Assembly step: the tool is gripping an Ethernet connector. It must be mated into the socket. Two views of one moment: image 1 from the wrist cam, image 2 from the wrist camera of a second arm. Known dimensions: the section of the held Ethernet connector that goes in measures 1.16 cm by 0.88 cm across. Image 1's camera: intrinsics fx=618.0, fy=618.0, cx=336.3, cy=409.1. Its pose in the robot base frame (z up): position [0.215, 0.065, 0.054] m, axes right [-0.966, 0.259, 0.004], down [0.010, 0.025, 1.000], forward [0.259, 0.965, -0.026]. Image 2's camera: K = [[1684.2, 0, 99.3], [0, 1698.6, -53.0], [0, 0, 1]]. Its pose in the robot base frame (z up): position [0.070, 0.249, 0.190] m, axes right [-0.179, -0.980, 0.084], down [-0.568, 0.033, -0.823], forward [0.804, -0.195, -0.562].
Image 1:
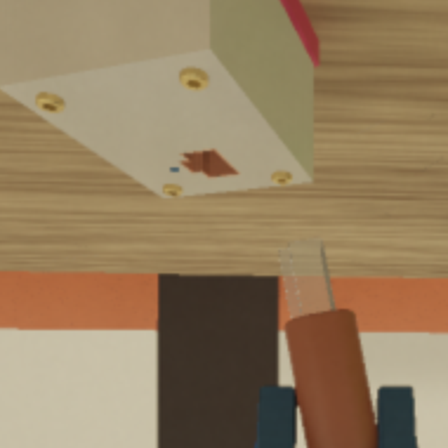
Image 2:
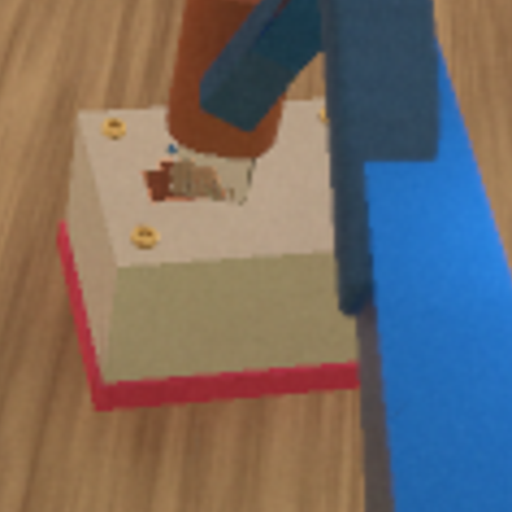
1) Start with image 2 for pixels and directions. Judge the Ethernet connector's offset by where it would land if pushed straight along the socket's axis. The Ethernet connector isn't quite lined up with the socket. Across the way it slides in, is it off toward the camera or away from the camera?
toward
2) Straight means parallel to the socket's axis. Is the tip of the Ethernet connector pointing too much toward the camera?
No
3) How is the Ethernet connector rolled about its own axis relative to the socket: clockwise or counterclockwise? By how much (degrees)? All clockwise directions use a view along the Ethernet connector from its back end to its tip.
18.1 deg clockwise
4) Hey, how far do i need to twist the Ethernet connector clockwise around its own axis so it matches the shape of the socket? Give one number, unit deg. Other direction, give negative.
-18.1
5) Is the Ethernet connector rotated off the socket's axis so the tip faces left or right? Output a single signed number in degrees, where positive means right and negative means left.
-1.4
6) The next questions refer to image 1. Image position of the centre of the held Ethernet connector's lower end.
(305, 248)
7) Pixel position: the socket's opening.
(211, 164)
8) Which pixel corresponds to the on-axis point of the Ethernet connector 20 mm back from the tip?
(323, 344)
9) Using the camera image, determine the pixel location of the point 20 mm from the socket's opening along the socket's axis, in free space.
(211, 259)
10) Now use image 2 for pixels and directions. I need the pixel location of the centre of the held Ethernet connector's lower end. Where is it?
(208, 182)
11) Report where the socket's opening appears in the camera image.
(182, 184)
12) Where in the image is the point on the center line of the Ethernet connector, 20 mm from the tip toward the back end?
(226, 97)
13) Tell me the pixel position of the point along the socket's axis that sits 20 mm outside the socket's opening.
(196, 91)
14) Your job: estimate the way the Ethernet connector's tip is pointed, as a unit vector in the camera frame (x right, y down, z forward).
[-0.08, 0.70, 0.70]
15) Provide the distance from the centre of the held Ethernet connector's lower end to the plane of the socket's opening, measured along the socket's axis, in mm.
18.5
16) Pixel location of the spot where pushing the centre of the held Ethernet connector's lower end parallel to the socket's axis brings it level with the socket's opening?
(194, 270)
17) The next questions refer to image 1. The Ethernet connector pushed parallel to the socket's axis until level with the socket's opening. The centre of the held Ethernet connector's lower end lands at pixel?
(304, 158)
